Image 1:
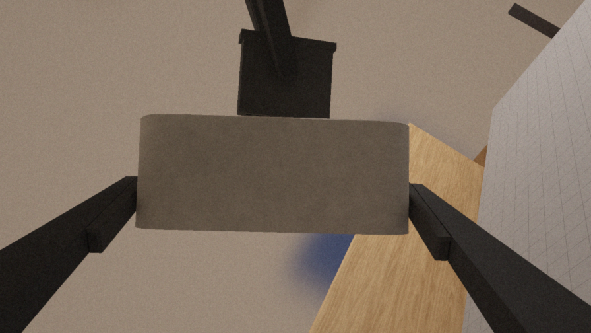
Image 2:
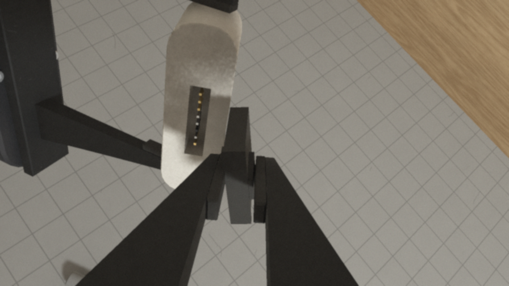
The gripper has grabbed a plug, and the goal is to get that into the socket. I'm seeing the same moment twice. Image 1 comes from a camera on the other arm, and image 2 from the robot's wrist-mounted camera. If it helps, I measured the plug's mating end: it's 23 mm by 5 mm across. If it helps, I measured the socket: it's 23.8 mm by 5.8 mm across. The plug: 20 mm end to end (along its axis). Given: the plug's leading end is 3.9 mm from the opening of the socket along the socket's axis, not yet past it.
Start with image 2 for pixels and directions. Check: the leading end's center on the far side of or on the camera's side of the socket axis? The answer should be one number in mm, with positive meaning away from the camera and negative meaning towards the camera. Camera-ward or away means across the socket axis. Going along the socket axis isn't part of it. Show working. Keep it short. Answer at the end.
Image 2: leading end at [242, 140], socket at [196, 123]
Image 1: leading end at [283, 118], socket at [278, 124]
Let g be the gap along the axis, d the offset away from image 2's camera, and s the offset to the right in image 2
s ≈ 13.9 mm
In image 2 it looks 1.3 mm out along the axis: 0.56 g + 0.83 d - 0.09 s = 1.3
In image 1 it looks 1.7 mm out along the axis: 0.99 g + 0.01 d - 0.16 s = 1.7
Solving: g = 4.0 mm, d = 0.4 mm
Final answer: 0.4
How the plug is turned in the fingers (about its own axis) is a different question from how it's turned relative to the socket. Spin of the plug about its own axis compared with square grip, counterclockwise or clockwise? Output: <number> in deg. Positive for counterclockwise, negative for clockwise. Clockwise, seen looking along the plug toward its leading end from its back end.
6
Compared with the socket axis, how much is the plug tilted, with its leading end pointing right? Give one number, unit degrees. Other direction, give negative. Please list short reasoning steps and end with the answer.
Leading end at [242, 140]
20 mm back along its center line: [237, 189]
If it were straight, that would be at [238, 187]
The difference has a component of 0.0 px right
At about 4.07 px/mm, that's 0.0 / 4.07 = 0.0 mm
Its back end leans asin(0.0 / 20) = 0° that way
Final answer: 0
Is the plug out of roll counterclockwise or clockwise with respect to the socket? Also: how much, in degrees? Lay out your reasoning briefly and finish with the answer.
Across its leading end, its midline runs from [233, 140] to [251, 140]
Matched to the socket, that would run from [233, 139] to [251, 142]
So it's rolled about 13° counterclockwise
Final answer: counterclockwise, 13 deg
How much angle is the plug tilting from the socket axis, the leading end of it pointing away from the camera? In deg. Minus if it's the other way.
-2
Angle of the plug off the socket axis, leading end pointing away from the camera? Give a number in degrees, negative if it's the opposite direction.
-2
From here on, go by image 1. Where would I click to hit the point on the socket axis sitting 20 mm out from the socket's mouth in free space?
[281, 36]
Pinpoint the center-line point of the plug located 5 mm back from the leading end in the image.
[284, 98]
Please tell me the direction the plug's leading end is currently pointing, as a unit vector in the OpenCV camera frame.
[-0.06, 1.00, -0.07]
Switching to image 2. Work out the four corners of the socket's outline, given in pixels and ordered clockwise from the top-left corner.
[190, 85], [211, 88], [202, 156], [183, 153]
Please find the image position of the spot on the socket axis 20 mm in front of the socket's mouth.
[184, 166]
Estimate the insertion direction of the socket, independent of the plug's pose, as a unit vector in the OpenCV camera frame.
[0.03, -0.58, 0.81]
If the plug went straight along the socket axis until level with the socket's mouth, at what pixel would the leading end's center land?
[243, 133]
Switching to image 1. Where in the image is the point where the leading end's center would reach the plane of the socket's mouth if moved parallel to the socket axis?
[282, 133]
